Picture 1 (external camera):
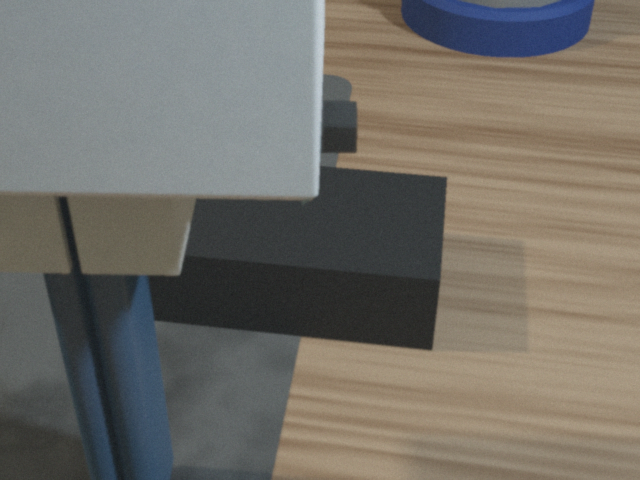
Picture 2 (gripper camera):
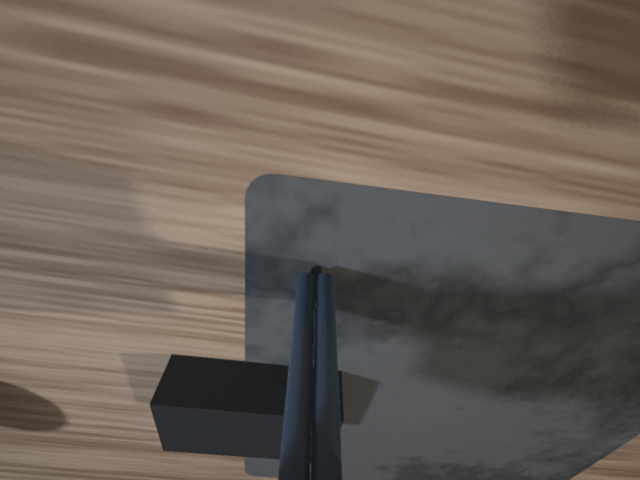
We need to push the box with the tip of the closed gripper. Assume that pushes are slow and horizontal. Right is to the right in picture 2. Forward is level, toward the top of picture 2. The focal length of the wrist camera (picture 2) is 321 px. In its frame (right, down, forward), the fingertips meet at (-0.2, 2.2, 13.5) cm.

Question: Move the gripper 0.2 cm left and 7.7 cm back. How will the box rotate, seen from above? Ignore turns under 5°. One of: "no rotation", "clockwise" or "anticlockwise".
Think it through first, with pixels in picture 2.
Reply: The push goes from (315, 292) to (313, 391).
In picture 2, it goes mostly down.
The center of mass is at (252, 410). Projected to the push's height, it's at (254, 397).
The push's line passes right of the center of mass.
Pushing down, right of the center of mass, turns it clockwise.
Answer: clockwise
